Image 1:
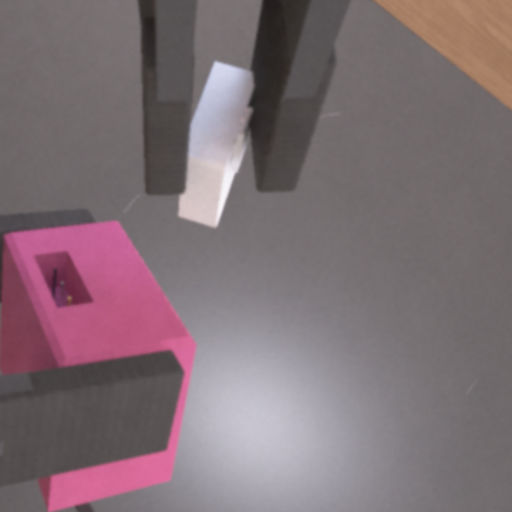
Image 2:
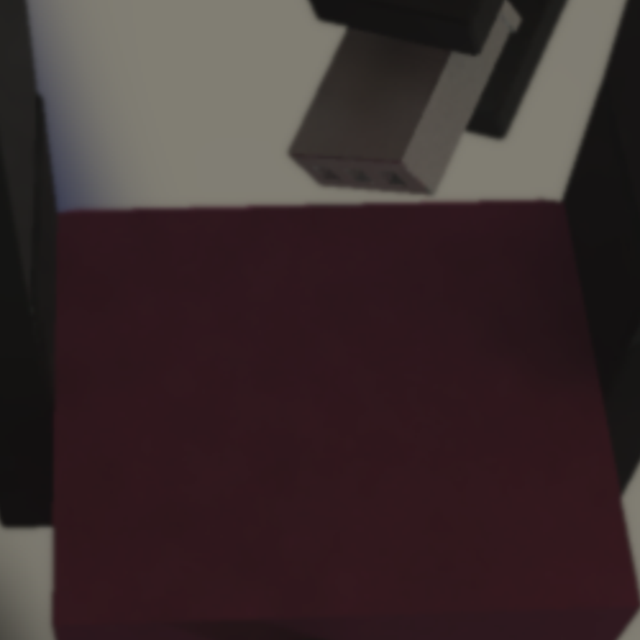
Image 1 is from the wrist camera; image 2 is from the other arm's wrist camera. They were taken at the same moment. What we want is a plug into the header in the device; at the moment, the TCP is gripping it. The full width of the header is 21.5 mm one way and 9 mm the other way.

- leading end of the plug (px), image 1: [211, 182]
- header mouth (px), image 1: [62, 277]
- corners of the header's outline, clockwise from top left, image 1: [33, 255], [67, 250], [94, 302], [57, 308]
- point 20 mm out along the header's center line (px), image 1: [68, 207]
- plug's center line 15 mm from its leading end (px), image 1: [215, 147]
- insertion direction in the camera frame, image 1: [-0.13, 0.87, 0.48]
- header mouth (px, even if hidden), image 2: [278, 247]
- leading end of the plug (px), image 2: [358, 175]
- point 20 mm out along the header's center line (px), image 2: [267, 105]
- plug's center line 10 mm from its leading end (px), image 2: [387, 112]
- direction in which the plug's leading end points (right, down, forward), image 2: [-0.42, 0.89, -0.16]
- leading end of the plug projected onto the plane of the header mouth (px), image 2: [380, 377]
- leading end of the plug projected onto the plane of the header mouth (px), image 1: [190, 297]
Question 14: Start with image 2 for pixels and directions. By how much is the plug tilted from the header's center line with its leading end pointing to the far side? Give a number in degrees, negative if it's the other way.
15
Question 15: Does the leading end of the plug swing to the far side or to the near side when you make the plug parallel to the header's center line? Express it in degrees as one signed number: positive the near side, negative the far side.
15
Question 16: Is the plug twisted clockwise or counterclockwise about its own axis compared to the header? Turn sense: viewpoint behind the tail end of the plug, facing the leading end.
clockwise
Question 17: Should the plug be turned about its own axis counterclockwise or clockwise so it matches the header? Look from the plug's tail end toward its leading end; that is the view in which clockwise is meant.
counterclockwise
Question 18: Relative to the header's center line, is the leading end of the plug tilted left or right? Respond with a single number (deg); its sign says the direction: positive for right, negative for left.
-29
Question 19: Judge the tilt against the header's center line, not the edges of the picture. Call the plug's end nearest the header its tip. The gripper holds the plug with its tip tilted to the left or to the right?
The tip is tilted to the left.
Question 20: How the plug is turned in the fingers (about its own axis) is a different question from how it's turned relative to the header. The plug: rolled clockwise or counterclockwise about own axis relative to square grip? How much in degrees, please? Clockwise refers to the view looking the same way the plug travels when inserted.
clockwise, 21°
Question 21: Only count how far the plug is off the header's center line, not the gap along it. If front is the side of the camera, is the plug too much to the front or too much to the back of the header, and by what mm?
Too much to the back, 30 mm.
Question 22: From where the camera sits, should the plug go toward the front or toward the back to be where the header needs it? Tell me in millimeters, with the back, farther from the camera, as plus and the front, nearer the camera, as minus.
-30 mm
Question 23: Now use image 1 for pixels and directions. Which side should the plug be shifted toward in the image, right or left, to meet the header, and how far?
Left, 31 mm
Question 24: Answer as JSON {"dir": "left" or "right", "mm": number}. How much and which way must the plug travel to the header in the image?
{"dir": "left", "mm": 31}
